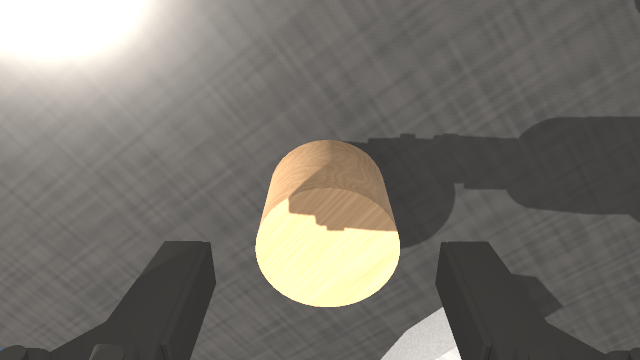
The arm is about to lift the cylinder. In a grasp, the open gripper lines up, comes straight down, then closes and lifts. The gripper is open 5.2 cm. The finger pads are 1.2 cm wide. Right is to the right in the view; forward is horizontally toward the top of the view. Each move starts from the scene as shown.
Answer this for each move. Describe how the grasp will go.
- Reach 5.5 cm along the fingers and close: It slips out as the fingers close.
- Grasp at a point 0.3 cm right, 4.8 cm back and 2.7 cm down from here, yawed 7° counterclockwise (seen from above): The fingers miss it, and close on air.
